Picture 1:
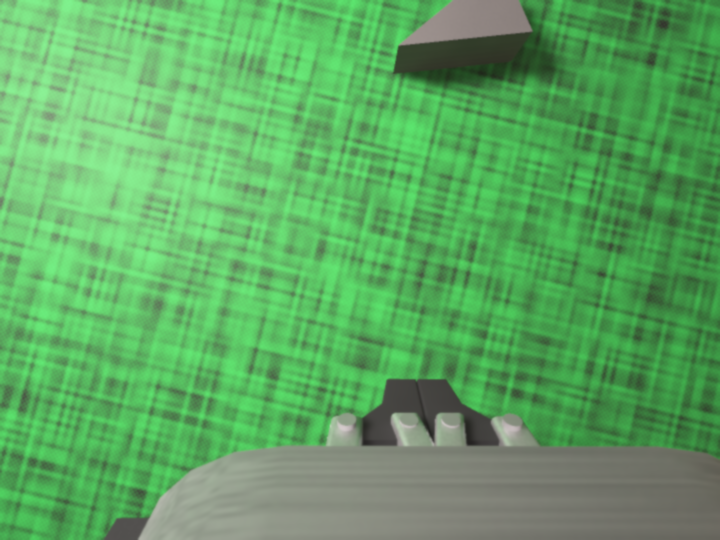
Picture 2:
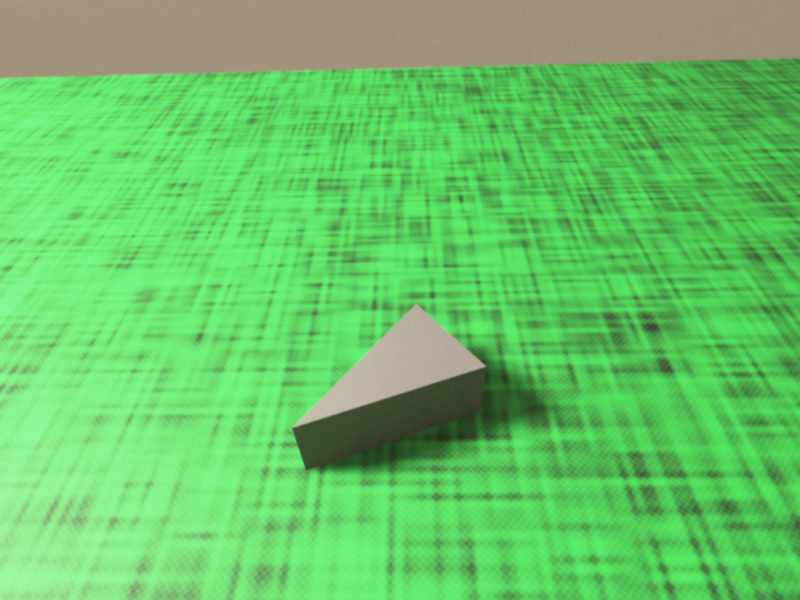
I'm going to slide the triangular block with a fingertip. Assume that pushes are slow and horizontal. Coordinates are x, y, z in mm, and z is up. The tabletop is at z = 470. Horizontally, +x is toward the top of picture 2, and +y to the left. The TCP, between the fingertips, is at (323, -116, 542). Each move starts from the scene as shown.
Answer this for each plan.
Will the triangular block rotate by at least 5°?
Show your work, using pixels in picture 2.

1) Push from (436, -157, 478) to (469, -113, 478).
Center of mass: (402, 385)
Path: (564, 512) to (396, 409)
Looking along the push, its line passes 6 mm left of the center of mass.
Pushing on the left turns it clockwise.
Answer: Yes

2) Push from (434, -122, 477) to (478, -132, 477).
Center of mass: (402, 385)
Path: (431, 525) to (454, 387)
Looking along the push, its line passes 16 mm right of the center of mass.
Pushing on the right turns it counterclockwise.
Answer: Yes

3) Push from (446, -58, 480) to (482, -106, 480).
Center of mass: (402, 385)
Path: (202, 476) to (376, 372)
Looking along the push, its line passes 11 mm left of the center of mass.
The fingertip meets that side 73° from head-on, so it slides along it, and the force ends up near the center of mass.
Answer: No

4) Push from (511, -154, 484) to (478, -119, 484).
Center of mass: (402, 385)
Path: (510, 298) to (415, 373)
Looking along the push, its line passes 1 mm left of the center of mass.
That leaves almost no lever to turn it.
Answer: No
